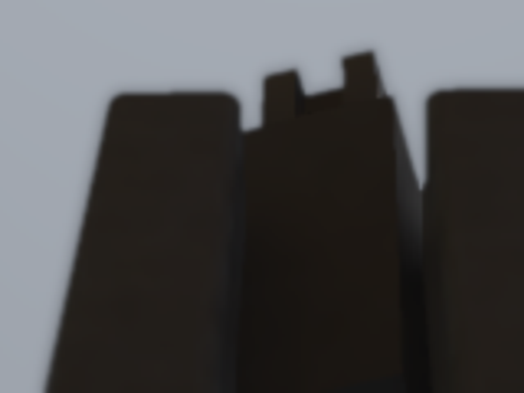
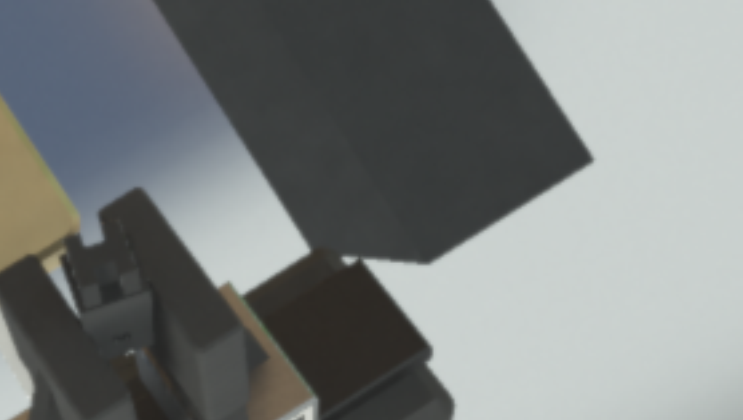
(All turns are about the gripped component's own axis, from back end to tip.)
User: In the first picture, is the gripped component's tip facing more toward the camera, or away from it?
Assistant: away
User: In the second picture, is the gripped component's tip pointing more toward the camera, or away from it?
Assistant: toward
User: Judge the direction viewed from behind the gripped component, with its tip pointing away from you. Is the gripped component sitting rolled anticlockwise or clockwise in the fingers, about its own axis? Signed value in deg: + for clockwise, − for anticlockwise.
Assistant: -14
